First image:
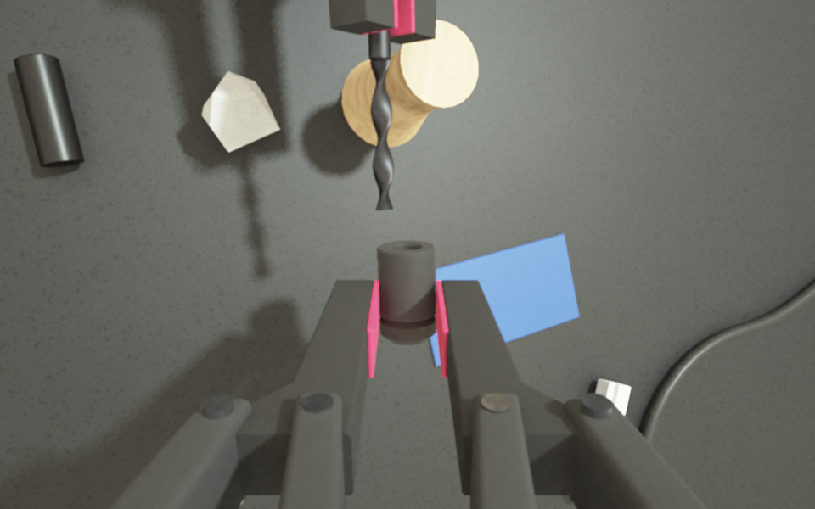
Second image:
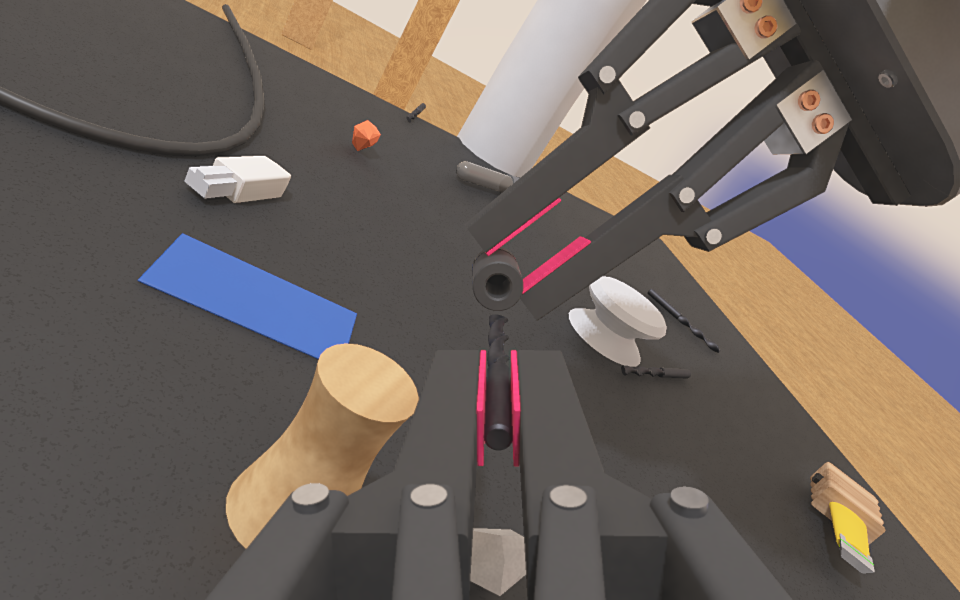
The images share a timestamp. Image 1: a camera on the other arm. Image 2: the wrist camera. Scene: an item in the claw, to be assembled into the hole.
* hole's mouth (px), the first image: [406, 246]
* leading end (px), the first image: [384, 209]
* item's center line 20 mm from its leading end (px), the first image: [382, 128]
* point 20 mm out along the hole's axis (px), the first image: [404, 165]
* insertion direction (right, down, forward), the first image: [0.02, 0.97, 0.24]
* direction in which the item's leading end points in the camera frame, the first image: [0.02, 0.98, 0.19]
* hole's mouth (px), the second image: [498, 286]
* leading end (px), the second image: [498, 318]
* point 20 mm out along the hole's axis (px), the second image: [501, 306]
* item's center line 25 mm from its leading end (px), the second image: [498, 353]
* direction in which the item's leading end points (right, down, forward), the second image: [0.03, -0.30, 0.95]
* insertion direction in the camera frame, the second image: [-0.02, -0.27, 0.96]
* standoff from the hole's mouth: 8.7 mm
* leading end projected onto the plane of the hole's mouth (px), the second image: [497, 309]
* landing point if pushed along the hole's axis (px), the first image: [385, 243]

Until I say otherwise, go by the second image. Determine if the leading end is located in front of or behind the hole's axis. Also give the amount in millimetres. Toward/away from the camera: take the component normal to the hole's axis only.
6.7 mm behind

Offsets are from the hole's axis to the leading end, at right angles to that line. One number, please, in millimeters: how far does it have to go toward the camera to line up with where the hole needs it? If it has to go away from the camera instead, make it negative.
+6.7 mm

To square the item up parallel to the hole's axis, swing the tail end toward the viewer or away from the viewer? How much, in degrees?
1° toward

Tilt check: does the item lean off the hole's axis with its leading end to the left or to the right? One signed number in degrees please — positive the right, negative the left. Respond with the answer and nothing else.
3

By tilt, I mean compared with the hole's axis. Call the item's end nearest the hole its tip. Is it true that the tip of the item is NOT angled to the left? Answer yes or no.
yes
